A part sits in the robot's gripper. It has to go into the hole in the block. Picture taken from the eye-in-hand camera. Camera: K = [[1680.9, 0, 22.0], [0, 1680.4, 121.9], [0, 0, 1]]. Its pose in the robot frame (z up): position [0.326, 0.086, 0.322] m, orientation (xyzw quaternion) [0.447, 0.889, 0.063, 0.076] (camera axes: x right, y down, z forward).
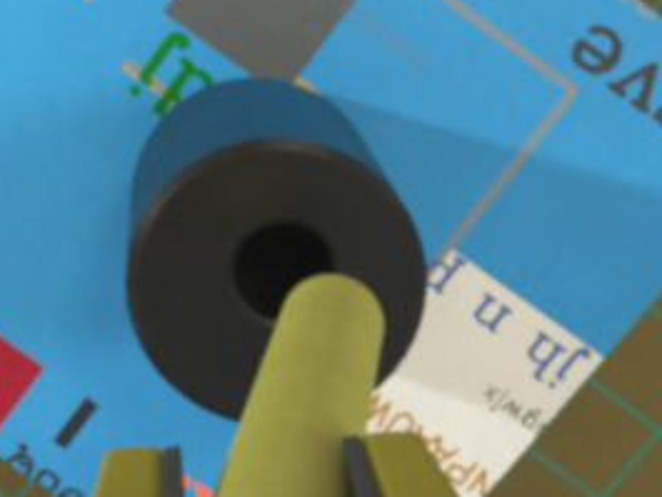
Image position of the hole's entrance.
(285, 274)
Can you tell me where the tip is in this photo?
(332, 323)
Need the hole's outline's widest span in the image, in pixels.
103 px
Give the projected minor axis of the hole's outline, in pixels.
98 px
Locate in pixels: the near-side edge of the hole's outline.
(270, 227)
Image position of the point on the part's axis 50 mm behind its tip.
(288, 482)
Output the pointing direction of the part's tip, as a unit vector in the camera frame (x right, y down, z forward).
[0.26, -0.18, 0.95]
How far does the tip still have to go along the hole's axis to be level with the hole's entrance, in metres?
0.0228 m
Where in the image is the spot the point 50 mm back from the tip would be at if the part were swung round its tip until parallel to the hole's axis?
(387, 484)
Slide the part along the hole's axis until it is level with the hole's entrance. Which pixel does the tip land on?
(314, 273)
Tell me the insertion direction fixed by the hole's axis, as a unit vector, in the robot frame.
[0.00, 0.00, -1.00]
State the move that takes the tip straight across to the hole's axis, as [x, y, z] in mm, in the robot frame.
[2.5, -3.0, 0.0]
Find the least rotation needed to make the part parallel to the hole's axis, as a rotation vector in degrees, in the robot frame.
[-8, -7, 0]
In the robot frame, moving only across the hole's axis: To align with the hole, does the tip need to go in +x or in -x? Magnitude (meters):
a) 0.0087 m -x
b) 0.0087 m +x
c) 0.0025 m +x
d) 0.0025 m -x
c
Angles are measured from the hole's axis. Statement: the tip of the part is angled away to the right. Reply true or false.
true
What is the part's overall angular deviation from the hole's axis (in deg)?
10°
